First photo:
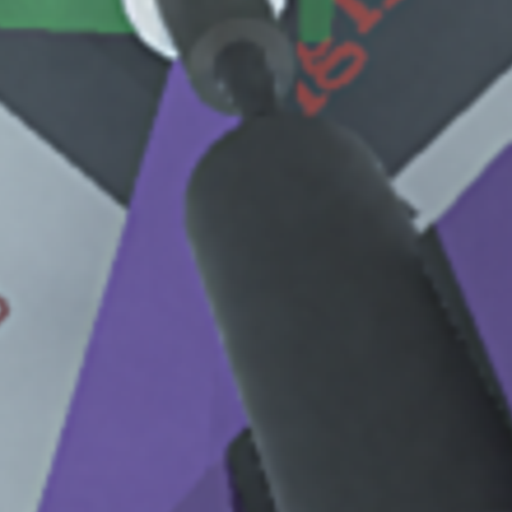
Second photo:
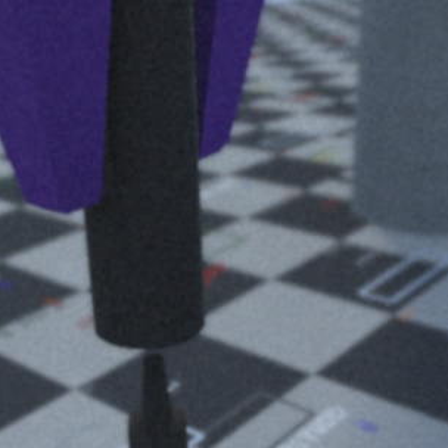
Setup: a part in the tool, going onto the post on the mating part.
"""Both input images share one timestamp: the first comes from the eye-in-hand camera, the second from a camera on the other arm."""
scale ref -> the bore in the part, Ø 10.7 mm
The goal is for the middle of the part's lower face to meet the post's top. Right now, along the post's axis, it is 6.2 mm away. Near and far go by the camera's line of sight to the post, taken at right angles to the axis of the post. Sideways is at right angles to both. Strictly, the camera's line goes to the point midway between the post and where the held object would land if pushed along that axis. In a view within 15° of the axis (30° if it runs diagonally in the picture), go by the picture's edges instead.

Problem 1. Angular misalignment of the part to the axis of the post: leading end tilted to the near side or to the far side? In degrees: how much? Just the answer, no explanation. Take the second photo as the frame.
near side, 3°
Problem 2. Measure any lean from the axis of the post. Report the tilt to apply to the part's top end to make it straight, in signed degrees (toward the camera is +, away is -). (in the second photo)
+3°
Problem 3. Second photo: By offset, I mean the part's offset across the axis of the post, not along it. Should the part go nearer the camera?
No
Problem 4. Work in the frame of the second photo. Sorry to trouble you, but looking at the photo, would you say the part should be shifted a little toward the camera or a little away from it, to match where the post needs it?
away
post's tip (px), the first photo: [269, 128]
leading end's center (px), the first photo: [285, 207]
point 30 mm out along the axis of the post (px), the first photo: [383, 377]
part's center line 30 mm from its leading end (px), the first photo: [403, 466]
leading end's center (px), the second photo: [150, 326]
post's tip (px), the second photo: [153, 358]
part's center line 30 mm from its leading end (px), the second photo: [133, 89]
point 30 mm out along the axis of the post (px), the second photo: [141, 139]
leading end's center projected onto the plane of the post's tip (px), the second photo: [152, 368]
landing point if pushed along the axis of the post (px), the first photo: [266, 163]
